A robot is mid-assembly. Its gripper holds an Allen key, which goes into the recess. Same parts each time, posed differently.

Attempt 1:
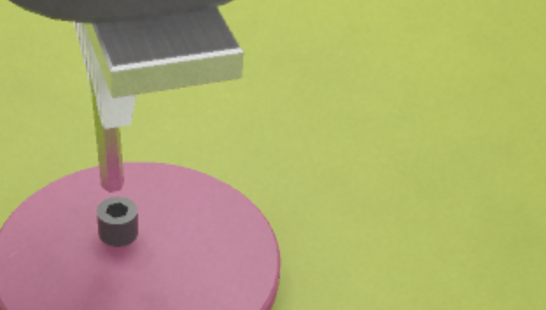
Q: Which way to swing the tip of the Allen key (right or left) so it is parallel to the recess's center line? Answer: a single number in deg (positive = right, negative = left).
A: -1
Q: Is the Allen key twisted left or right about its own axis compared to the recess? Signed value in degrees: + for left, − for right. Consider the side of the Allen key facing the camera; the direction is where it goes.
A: +2
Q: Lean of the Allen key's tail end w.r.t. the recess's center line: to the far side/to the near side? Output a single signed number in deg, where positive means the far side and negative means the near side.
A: -3
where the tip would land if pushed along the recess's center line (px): [114, 216]

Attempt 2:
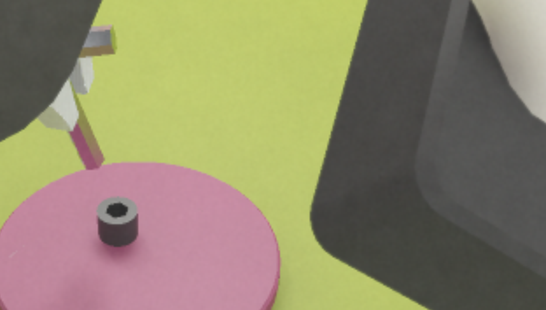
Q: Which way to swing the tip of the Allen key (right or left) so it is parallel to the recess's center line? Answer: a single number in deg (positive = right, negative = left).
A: -12
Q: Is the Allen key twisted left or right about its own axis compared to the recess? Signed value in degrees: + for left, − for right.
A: +21
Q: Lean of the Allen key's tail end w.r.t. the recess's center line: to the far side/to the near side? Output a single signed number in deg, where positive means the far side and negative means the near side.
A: -17
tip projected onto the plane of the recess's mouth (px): [97, 214]

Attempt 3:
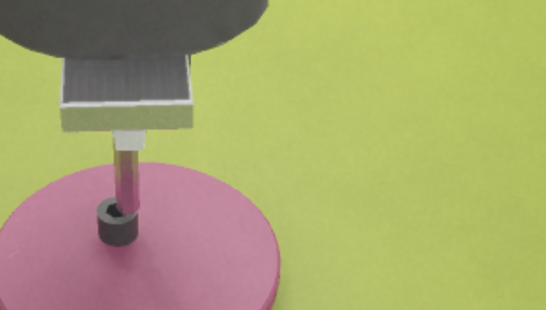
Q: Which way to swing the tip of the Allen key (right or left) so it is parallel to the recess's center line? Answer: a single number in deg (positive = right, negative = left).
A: 0
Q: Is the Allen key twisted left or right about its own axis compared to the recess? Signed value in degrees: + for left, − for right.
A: +16
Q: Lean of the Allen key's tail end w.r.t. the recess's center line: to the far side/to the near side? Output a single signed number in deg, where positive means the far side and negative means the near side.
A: 0
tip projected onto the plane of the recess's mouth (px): [128, 217]

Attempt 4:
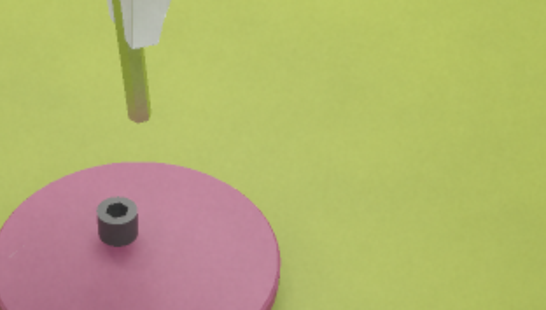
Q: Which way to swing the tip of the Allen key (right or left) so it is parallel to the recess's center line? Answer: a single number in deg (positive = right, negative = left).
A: -5
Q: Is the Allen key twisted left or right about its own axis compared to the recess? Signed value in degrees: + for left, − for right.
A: 0
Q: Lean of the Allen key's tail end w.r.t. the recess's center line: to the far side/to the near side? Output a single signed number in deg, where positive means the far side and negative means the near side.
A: -2
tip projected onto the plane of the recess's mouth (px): [142, 191]

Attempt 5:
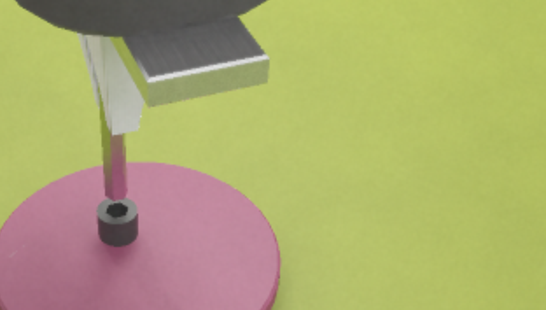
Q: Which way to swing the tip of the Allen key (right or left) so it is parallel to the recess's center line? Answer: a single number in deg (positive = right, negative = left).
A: 0
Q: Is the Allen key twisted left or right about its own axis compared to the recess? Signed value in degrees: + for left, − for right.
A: 0
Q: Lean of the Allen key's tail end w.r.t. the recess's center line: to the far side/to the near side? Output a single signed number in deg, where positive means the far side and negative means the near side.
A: 0
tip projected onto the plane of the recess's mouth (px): [117, 210]
